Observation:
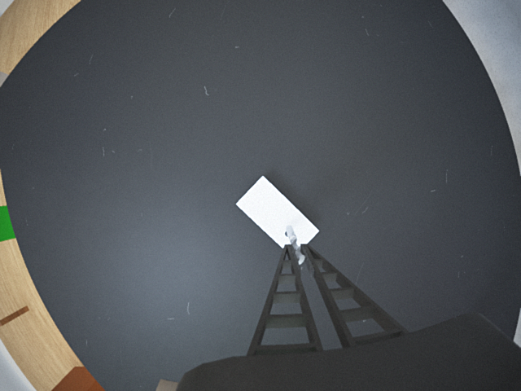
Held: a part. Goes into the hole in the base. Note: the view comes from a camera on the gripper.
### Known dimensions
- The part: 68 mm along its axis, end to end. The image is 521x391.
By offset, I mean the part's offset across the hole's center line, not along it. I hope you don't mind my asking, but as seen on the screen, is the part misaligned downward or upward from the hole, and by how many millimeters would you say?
Upward, 6.2 mm
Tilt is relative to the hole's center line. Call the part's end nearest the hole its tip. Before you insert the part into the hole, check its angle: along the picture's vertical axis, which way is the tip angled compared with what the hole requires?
Up
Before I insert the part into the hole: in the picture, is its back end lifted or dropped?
Dropped
